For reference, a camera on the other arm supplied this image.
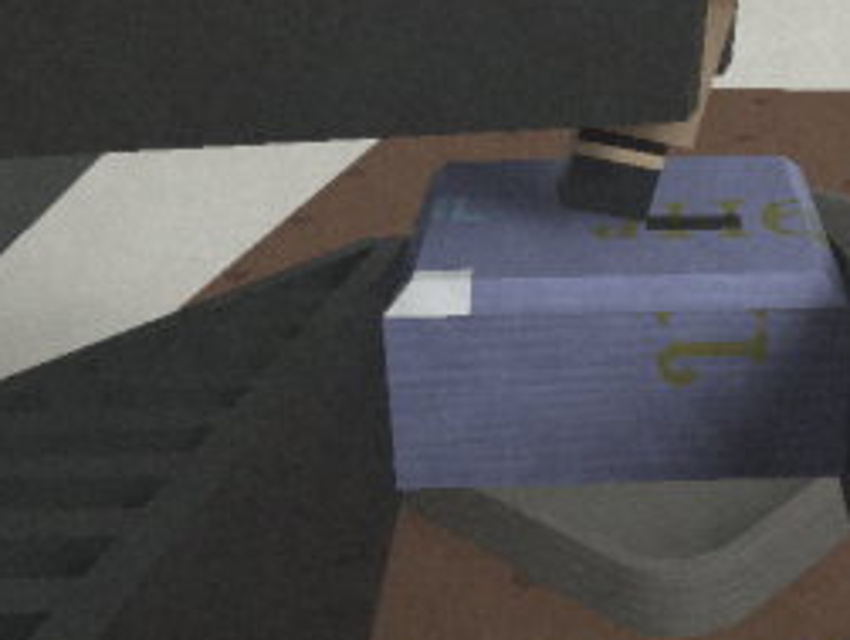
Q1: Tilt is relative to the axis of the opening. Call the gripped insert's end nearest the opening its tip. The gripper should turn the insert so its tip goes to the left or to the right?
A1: So the tip goes to the right.

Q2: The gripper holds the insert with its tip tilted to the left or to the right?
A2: The tip is tilted to the left.

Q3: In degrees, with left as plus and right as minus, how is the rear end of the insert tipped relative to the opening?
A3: -16°

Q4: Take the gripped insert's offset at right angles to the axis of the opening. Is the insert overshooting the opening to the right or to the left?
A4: left

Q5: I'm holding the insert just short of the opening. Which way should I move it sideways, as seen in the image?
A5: Right.

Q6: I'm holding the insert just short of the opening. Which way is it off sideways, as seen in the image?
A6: Left.

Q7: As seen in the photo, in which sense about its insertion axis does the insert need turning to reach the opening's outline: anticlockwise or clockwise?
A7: clockwise
